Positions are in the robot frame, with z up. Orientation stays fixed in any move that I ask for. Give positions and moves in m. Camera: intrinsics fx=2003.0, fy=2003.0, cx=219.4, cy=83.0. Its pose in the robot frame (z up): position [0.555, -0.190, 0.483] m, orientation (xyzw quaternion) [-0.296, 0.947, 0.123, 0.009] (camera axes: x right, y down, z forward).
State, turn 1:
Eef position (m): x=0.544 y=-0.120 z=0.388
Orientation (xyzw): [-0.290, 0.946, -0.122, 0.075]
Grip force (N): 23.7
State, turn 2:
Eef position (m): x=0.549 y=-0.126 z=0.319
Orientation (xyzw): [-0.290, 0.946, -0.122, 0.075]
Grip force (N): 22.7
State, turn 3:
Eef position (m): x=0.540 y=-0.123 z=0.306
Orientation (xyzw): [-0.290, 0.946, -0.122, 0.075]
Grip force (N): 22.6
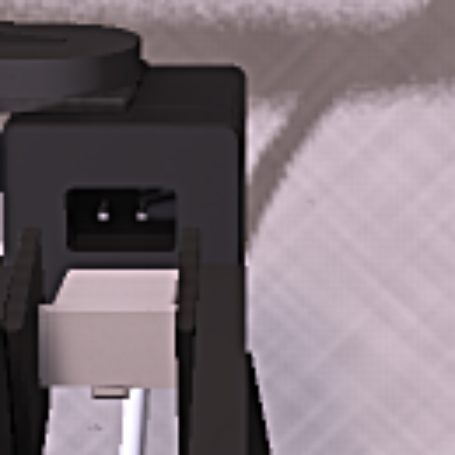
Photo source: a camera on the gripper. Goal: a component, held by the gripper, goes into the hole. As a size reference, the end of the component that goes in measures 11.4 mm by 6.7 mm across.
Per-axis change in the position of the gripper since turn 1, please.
x=-0.004 y=-0.003 z=-0.082
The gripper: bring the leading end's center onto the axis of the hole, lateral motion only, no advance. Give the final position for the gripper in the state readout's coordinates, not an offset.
x=0.543 y=-0.125 z=0.306
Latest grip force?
22.6 N
